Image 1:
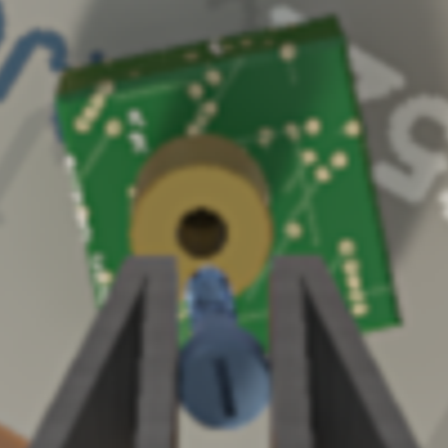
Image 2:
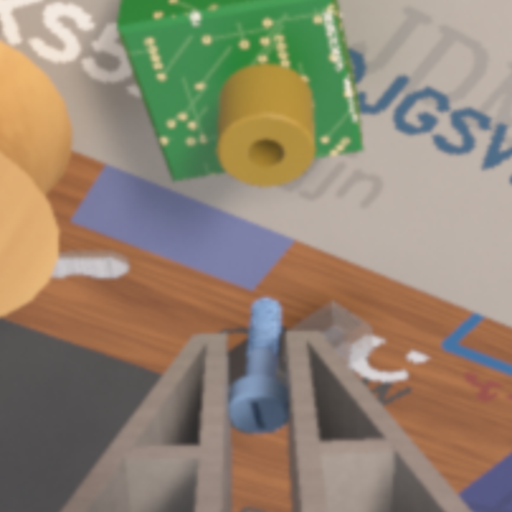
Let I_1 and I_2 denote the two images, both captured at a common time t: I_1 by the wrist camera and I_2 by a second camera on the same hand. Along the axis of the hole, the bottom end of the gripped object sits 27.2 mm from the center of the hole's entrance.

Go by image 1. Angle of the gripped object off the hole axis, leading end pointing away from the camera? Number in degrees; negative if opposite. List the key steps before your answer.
If it were straight, the gripped object would be seen about 18° from end-on
It's seen about 24° from end-on
Its tail end leans 24 - 18 = 6° away from the camera, so its leading end points toward the camera
Final answer: -6
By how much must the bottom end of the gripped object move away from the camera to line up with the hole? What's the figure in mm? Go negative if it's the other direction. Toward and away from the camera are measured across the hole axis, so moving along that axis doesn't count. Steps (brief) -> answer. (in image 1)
Image 1: leading end at (208, 287), hole at (201, 233)
Image 2: leading end at (266, 308), hole at (266, 153)
Let g be the gap along the axis, d the offset away from image 1's camera, and s the offset to the right in image 1
s ≈ 0.3 mm
In image 1 it looks 4.6 mm out along the axis: 0.28 g + 0.96 d = 4.6
In image 2 it looks 20.5 mm out along the axis: 0.67 g - 0.74 d + 0.04 s = 20.5
Solving: g = 27.1 mm, d = -3.1 mm
Final answer: 3.1
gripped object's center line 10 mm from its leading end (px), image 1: (216, 337)
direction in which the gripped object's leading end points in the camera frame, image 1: [-0.08, -0.14, 0.99]
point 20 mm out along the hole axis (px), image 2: (266, 252)
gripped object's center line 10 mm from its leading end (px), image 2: (261, 363)
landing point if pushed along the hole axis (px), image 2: (265, 168)
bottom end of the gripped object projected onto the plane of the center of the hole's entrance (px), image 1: (203, 202)
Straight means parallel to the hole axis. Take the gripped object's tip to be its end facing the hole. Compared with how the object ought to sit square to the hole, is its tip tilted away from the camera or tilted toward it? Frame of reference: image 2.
Away from the camera
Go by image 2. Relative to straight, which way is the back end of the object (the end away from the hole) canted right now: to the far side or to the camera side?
Camera side
